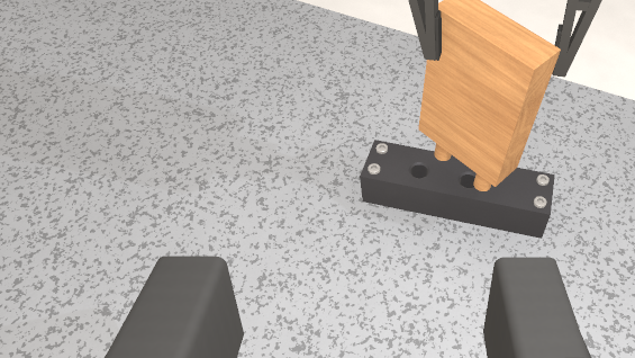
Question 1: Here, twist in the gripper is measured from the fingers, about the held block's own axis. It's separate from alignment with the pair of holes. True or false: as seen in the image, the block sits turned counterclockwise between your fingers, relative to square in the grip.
False
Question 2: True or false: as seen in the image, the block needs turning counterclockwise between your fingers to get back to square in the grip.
True
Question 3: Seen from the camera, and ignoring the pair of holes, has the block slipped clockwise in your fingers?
Yes
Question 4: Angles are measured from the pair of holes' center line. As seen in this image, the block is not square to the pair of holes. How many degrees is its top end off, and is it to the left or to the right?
4 degrees, to the right
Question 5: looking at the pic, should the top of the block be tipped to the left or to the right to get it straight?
left
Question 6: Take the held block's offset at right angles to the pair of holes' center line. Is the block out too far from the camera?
No
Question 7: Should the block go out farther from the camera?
Yes
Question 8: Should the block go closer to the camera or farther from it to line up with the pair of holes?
Farther
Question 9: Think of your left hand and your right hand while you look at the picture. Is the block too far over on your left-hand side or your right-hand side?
It's too far over on the right-hand side.
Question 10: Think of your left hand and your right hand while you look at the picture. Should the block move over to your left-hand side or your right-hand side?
It should move over to the left-hand side.
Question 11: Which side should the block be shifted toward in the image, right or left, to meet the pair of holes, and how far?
Left, 8.2 mm
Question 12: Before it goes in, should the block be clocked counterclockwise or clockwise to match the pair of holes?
counterclockwise
